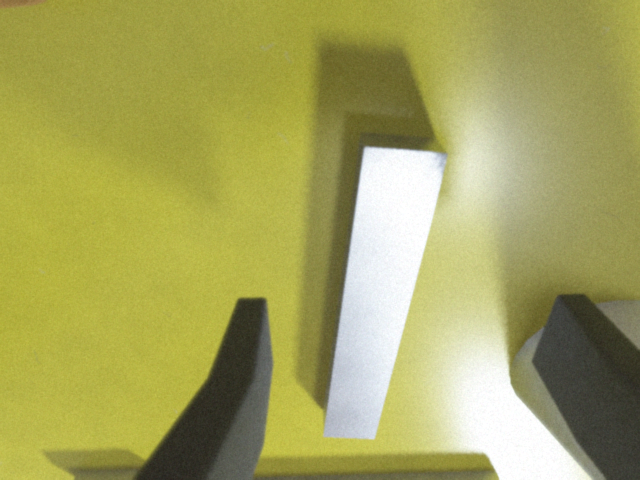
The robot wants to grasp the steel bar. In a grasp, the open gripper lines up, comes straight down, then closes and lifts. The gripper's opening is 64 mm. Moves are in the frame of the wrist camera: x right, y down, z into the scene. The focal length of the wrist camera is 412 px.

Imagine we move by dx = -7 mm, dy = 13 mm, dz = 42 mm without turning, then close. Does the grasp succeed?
No

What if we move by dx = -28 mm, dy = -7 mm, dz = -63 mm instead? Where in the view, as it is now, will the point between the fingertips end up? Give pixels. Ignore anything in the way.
[223, 422]

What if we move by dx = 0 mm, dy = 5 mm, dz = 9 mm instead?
[401, 345]
